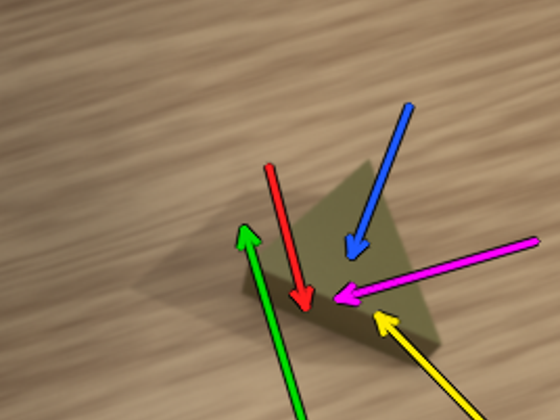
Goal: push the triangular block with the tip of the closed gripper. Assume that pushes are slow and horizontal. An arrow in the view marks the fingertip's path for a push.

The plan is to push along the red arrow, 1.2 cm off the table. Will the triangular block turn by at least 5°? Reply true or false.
true
